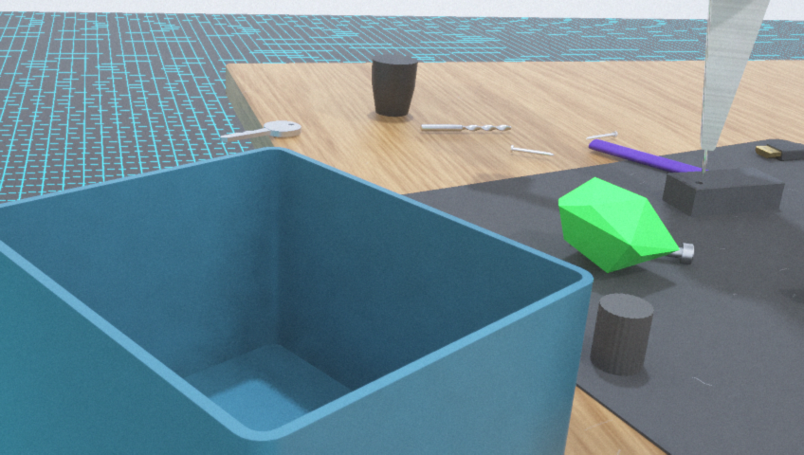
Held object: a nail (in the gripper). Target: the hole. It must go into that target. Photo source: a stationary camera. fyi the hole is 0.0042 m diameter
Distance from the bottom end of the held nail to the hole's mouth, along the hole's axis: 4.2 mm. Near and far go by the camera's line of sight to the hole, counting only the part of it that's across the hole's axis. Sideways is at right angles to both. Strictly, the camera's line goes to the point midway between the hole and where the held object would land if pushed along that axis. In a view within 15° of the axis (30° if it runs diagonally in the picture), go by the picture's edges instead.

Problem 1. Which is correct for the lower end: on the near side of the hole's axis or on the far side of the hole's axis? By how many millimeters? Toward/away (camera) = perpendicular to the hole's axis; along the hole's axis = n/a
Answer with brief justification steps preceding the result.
Lower end at (702, 176), hole at (699, 182)
Gap along the axis ≈ 4.2 mm
Pushed straight in, it lands at (701, 183)
Its miss has a component of 0.5 px to the near side
Scale that way ≈ 0.57 px/mm
Offset = 0.5 / 0.57 = 0.9 mm
=> 0.9 mm to the near side

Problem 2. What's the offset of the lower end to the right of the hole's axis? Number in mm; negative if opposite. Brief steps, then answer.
Lower end at (702, 176), hole at (699, 182)
Gap along the axis ≈ 4.2 mm
Pushed straight in, it lands at (701, 183)
Its miss has a component of 2.2 px right
Scale that way ≈ 1.99 px/mm
Offset = 2.2 / 1.99 = 1.1 mm
=> 1.1

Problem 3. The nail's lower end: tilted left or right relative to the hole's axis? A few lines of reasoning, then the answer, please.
Lower end at (702, 176)
10 mm back along its center line: (705, 157)
If it were straight, that would be at (706, 158)
The difference has a component of 1.3 px left
At about 2.01 px/mm, that's 1.3 / 2.01 = 0.6 mm
Its top leans asin(0.6 / 10) = 3° that way, so its lower end points right
=> right

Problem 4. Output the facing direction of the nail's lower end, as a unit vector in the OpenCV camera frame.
[-0.06, 0.97, 0.21]

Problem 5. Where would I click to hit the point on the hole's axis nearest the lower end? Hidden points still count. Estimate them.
(700, 175)

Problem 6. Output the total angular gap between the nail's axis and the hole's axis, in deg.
10
